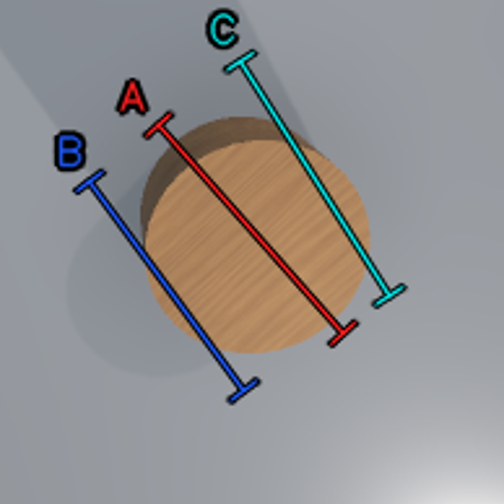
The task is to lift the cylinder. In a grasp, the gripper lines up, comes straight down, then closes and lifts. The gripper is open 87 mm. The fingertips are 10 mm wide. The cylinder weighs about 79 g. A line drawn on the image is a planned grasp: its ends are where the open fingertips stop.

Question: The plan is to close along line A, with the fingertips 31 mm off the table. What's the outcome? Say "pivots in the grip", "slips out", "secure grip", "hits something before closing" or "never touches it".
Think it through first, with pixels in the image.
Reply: Open fingertips: (158, 125) and (343, 333)
Way in: clear.
The fingers overlap it by 9 mm from their tips.
Width at the pads: 63 mm
Once gripped, the pads press on it head-on.
Weight: about 79 g
Center of mass: (246, 231), 3 mm horizontally from the middle of where it's gripped
The pads can hold that.
Answer: secure grip
